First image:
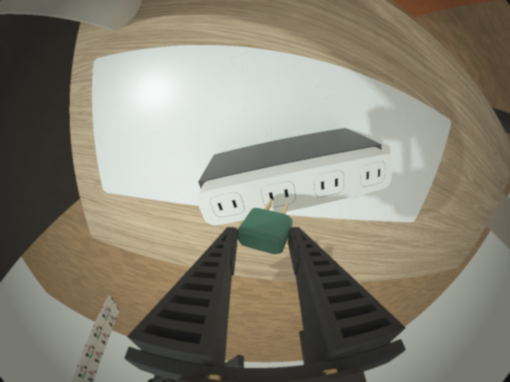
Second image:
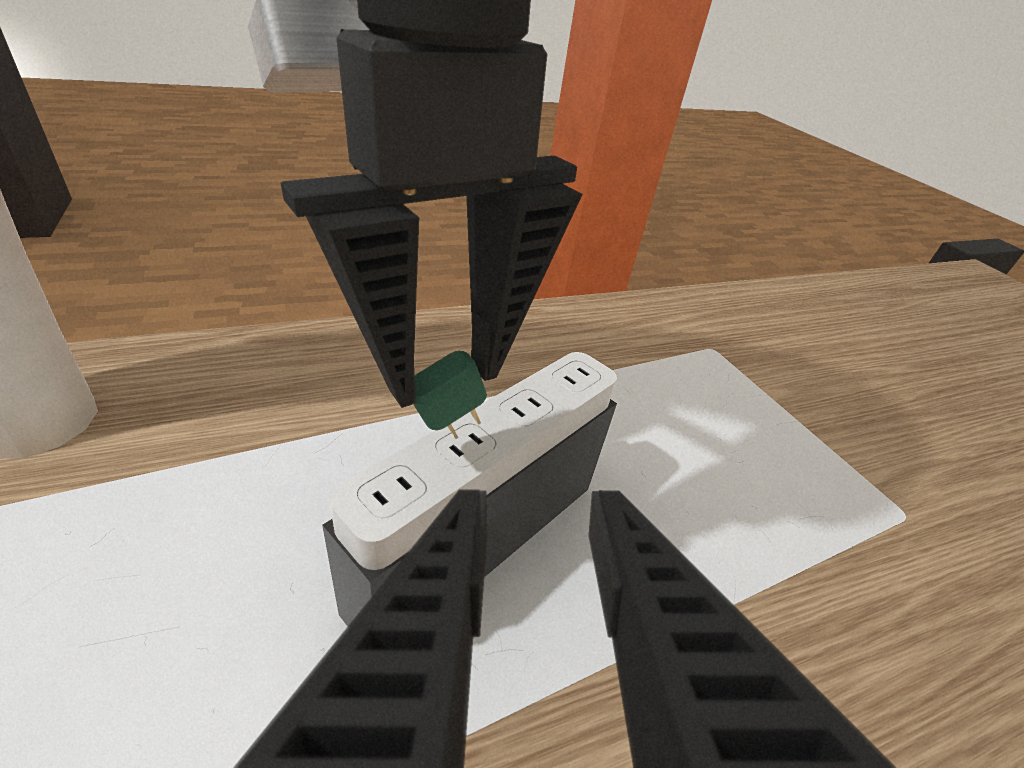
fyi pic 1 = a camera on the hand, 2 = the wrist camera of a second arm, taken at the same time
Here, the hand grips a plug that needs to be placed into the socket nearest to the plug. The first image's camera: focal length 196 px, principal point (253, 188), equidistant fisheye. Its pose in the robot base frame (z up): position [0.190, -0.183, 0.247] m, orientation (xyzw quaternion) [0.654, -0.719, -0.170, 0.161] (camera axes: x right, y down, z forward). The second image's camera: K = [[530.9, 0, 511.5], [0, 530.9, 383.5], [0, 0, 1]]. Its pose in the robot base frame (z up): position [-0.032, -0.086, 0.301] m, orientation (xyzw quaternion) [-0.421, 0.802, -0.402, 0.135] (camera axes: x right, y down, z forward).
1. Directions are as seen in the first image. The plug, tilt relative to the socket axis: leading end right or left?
right
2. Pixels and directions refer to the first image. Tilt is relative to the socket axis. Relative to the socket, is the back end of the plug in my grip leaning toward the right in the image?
No
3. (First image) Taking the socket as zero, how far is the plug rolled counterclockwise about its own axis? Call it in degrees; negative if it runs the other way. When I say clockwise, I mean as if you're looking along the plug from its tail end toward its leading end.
-13
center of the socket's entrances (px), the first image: (278, 194)
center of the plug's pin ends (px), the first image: (278, 203)
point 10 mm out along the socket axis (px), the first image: (280, 201)
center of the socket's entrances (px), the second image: (466, 444)
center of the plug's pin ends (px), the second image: (465, 427)
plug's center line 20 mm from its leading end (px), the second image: (454, 404)
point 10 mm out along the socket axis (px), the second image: (467, 430)
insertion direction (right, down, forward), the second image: [-0.12, 0.76, 0.64]
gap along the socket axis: 13 mm
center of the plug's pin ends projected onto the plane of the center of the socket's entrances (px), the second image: (463, 446)
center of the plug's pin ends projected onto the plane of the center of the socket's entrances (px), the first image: (276, 195)
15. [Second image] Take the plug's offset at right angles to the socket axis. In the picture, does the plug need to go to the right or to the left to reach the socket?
It needs to go to the right.
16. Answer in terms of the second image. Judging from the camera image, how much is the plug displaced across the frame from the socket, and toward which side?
1 mm toward the left
